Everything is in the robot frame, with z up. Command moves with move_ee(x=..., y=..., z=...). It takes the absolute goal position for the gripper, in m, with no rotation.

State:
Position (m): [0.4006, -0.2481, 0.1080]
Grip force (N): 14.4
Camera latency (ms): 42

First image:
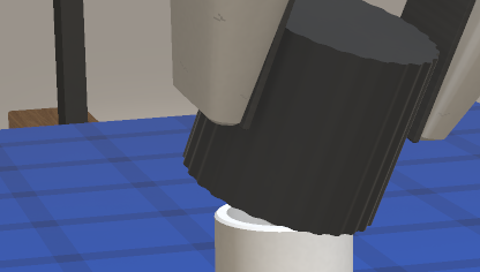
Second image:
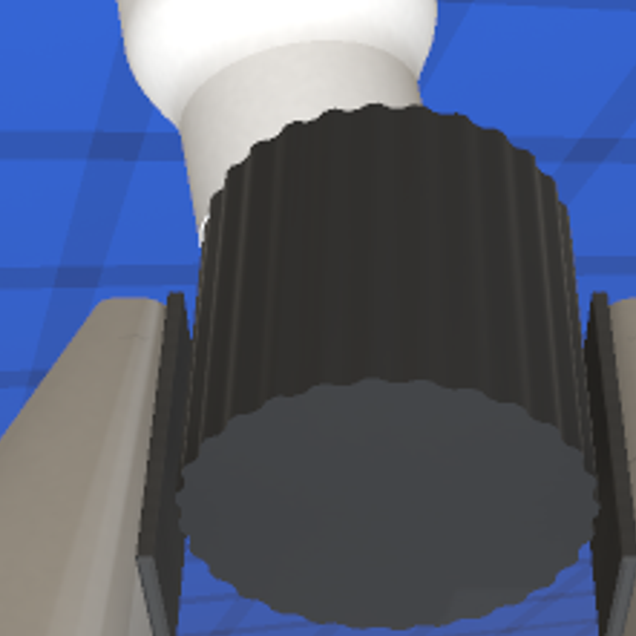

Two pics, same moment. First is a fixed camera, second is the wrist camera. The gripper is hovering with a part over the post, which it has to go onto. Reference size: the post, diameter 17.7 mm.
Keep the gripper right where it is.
move_ee(x=0.4006, y=-0.2481, z=0.1080)
